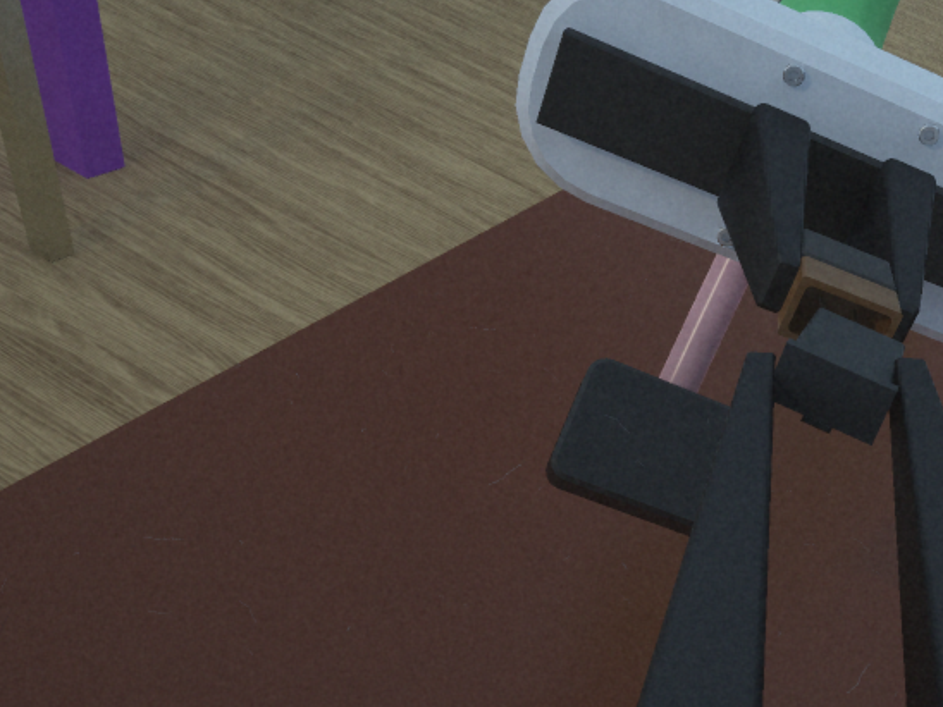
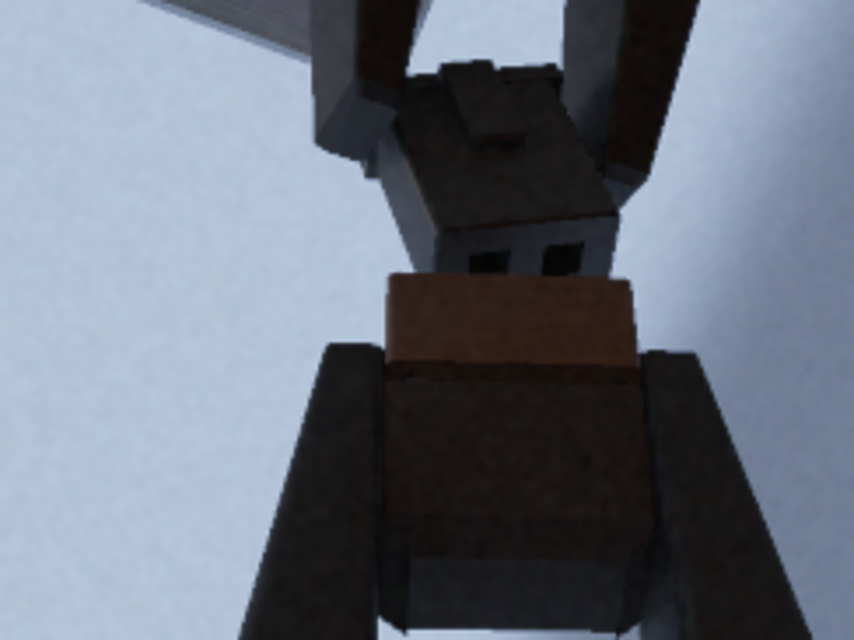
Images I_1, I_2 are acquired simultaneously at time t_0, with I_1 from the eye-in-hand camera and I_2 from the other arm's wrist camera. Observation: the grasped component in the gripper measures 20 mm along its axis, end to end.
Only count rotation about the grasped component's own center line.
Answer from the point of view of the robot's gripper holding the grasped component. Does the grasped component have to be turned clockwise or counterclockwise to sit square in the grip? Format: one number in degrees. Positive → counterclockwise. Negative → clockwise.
18
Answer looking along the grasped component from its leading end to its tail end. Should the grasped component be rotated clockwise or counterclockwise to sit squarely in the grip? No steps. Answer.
clockwise
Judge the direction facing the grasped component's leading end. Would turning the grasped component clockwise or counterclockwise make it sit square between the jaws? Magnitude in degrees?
clockwise, 18°
